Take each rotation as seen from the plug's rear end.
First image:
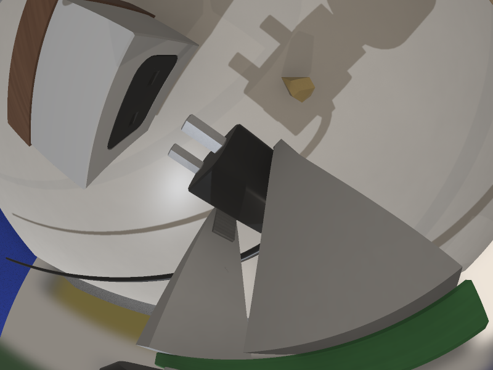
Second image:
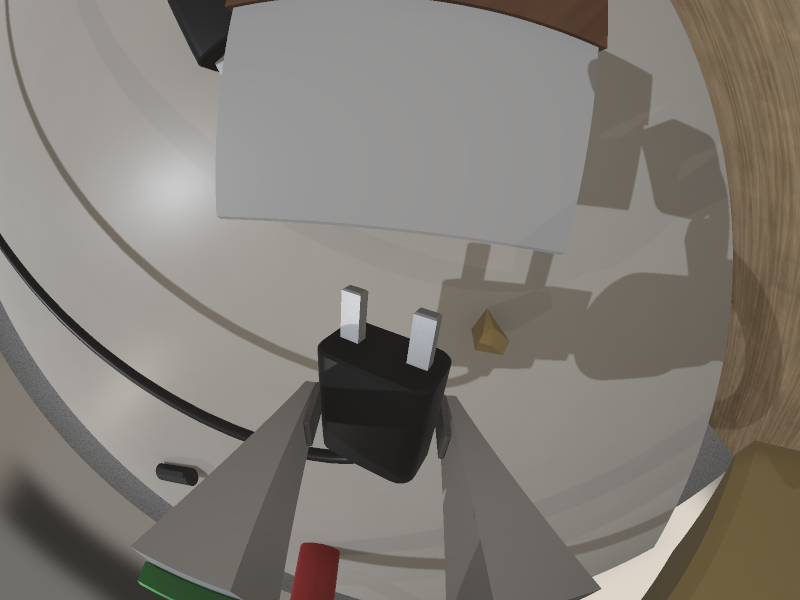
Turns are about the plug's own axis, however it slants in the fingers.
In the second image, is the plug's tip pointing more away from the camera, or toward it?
Toward
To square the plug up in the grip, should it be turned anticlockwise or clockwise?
Clockwise
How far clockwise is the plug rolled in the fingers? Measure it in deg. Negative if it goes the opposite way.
-26
